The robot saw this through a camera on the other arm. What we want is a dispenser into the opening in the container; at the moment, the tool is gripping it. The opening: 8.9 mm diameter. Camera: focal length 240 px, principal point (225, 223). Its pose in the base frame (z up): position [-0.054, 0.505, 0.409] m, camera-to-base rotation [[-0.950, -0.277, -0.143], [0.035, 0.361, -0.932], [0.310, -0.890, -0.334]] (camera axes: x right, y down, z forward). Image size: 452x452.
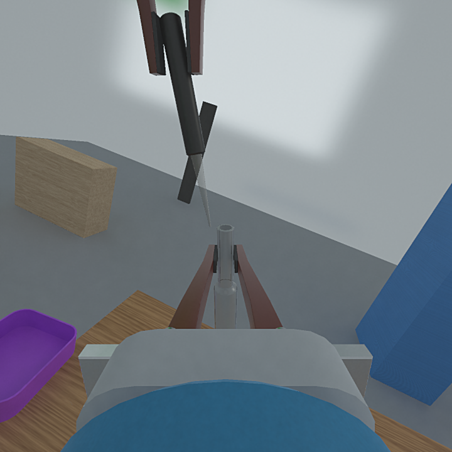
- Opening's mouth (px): (225, 227)
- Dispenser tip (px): (210, 226)
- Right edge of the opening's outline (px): (231, 227)
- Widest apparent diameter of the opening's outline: 12 px
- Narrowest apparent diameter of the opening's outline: 5 px
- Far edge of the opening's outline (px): (225, 224)
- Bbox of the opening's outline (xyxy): [219, 224, 231, 230]
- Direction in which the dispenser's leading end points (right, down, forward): [0.17, 0.95, 0.27]
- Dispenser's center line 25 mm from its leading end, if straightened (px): (209, 191)
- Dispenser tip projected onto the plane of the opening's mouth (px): (210, 230)
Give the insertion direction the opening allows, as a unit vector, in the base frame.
[-0.31, -0.06, -0.95]
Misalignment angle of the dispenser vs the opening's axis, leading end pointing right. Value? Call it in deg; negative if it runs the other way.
+9
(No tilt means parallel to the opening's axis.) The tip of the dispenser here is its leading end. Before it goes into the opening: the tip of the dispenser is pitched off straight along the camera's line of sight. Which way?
Toward the lens
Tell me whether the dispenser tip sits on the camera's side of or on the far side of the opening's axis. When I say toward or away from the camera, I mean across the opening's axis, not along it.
Camera's side
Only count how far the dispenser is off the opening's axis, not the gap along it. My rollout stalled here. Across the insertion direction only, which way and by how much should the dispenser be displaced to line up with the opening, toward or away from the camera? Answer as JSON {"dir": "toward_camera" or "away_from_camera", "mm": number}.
{"dir": "away_from_camera", "mm": 4}
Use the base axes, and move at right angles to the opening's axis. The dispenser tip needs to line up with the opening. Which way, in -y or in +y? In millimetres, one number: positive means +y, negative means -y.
-4
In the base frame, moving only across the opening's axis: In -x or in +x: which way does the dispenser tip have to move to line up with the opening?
-x
